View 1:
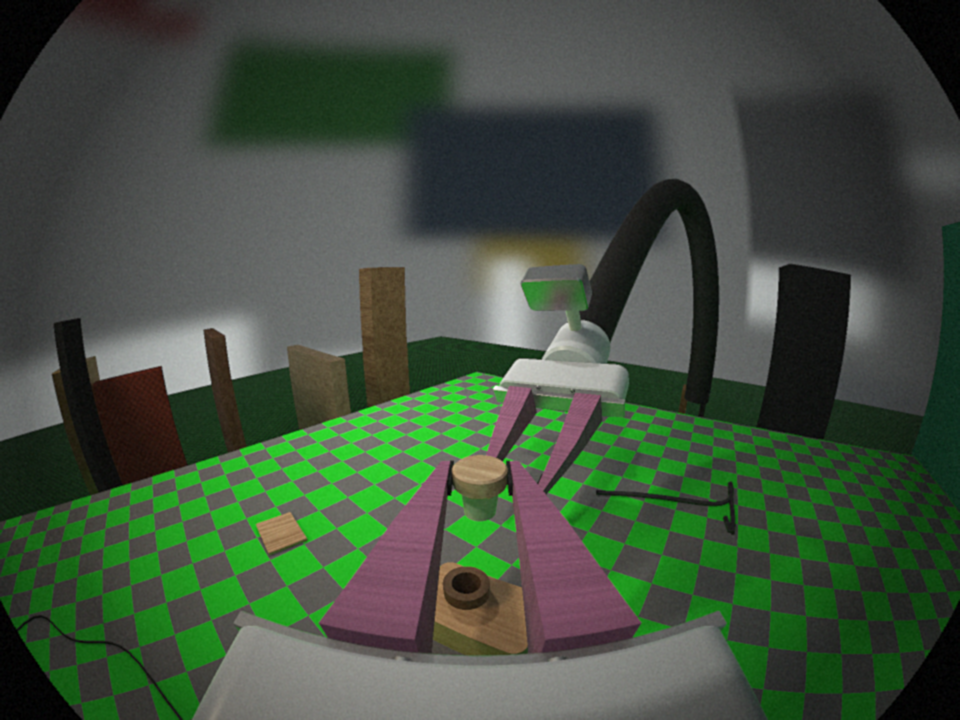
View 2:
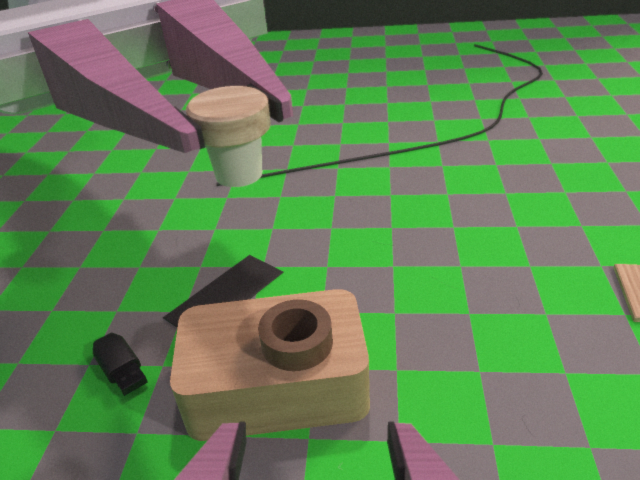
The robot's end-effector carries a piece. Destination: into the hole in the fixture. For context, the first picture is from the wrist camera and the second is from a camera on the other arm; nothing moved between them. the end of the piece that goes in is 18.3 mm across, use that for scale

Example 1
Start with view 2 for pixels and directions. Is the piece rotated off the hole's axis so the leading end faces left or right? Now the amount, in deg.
0 degrees
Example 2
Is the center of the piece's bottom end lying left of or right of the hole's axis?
Left
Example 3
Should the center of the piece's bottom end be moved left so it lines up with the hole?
No
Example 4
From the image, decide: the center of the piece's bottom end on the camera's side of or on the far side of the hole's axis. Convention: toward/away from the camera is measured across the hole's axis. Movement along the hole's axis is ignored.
Far side
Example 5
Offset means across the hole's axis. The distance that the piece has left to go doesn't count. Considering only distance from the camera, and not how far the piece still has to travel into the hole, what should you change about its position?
Move it closer to the camera
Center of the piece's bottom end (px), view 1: [480, 511]
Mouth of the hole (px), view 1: [466, 582]
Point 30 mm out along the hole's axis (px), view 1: [465, 552]
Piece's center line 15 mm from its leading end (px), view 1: [479, 487]
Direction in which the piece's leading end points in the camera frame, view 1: [0.00, 0.97, 0.22]
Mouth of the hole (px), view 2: [294, 324]
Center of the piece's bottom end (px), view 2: [239, 174]
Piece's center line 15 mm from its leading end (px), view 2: [232, 134]
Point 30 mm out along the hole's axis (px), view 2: [287, 268]
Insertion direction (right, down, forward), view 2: [0.07, 0.79, 0.61]
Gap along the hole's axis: 70.4 mm
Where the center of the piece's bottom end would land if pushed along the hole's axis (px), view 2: [265, 321]
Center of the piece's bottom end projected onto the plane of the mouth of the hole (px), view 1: [479, 593]
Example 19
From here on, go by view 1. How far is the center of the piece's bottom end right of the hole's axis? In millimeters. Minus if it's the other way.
8.5
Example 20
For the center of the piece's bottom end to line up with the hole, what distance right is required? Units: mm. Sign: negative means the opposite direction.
-8.5
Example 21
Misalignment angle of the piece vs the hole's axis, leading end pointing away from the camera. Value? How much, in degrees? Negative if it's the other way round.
-1
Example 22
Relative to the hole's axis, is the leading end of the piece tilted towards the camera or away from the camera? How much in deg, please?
1 degree towards
